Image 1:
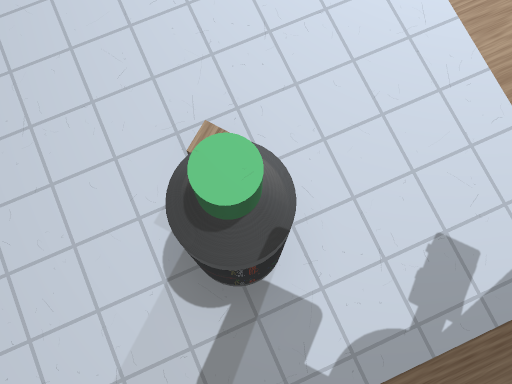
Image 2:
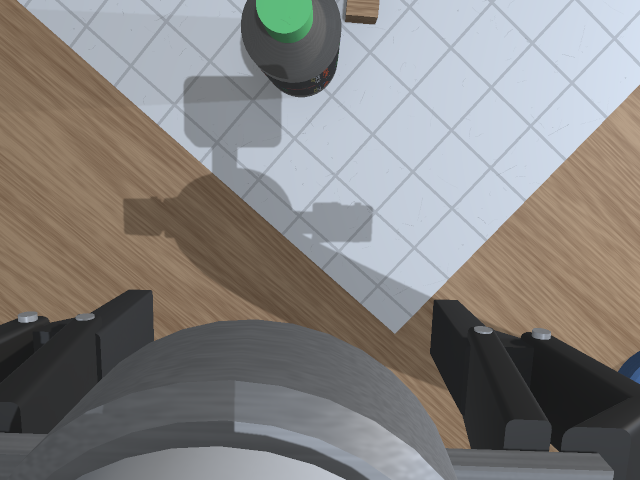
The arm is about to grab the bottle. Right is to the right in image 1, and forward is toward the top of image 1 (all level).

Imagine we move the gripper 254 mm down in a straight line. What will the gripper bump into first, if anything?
Nothing
